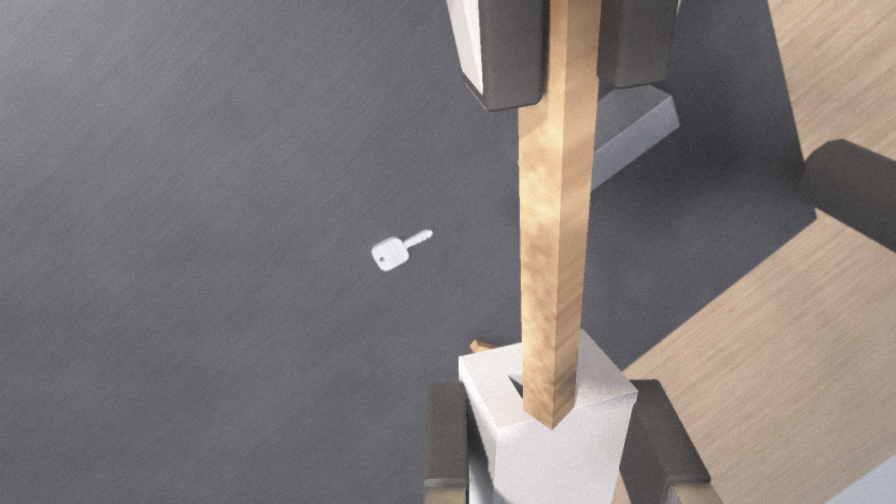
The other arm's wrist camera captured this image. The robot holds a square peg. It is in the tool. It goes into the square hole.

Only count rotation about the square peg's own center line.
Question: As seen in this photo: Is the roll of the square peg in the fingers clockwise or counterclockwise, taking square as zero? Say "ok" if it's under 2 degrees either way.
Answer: counterclockwise
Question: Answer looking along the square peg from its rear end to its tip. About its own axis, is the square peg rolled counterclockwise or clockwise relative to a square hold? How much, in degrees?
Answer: counterclockwise, 31 degrees
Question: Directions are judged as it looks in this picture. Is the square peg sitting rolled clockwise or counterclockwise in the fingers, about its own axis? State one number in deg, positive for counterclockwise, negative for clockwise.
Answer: +31
